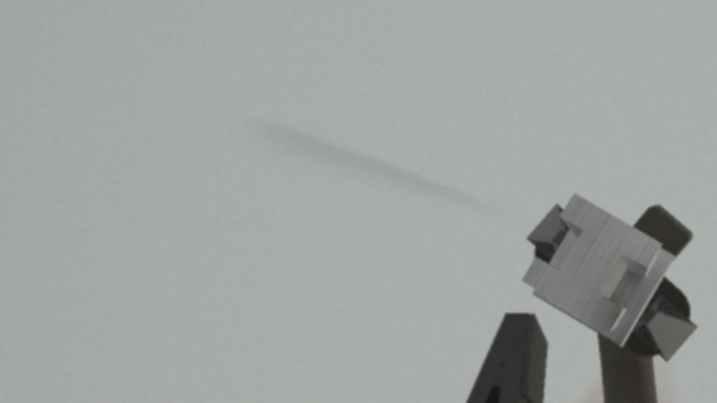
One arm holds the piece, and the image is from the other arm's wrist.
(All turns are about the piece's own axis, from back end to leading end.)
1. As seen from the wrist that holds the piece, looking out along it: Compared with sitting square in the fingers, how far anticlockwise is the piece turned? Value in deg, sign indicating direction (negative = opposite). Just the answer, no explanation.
-11

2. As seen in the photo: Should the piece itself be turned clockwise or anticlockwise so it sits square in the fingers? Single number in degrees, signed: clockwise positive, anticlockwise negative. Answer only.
+11

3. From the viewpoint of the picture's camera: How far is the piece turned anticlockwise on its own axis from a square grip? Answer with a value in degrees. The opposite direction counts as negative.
+11

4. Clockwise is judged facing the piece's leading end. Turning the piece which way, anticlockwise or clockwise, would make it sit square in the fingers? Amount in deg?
clockwise, 11°
